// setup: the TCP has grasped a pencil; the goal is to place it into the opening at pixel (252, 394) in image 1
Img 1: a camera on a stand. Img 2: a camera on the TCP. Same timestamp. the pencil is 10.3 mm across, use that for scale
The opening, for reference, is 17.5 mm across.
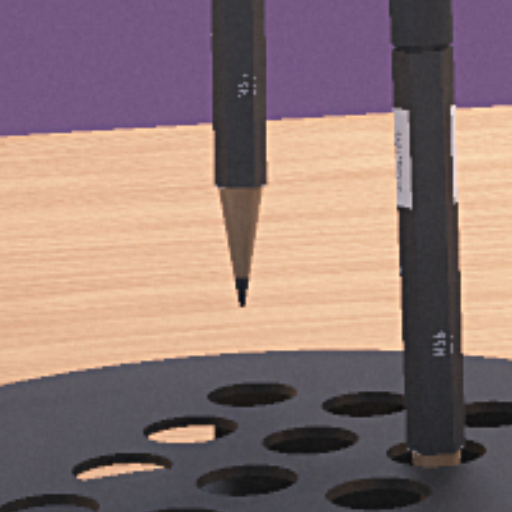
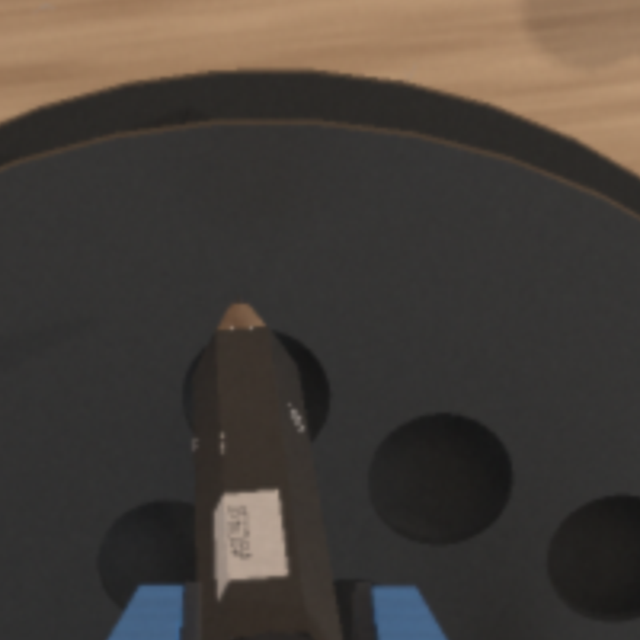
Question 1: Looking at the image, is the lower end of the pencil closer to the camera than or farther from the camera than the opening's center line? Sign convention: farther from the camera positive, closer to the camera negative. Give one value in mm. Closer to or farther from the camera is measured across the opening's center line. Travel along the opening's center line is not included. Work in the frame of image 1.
17.0

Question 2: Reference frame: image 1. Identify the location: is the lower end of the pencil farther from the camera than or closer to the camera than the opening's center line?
Farther

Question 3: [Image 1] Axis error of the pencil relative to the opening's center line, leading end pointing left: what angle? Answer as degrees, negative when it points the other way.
3

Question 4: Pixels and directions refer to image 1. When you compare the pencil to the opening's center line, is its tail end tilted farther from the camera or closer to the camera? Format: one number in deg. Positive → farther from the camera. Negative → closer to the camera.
3

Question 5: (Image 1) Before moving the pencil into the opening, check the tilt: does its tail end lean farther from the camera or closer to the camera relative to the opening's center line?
Farther
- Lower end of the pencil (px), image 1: (242, 307)
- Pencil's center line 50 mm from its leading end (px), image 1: (238, 49)
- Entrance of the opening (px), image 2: (256, 398)
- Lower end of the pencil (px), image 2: (238, 301)
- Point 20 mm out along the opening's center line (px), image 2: (254, 468)
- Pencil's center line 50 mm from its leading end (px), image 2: (254, 467)
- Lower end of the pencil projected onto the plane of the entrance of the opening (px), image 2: (240, 261)
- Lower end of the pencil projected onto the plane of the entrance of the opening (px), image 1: (246, 372)
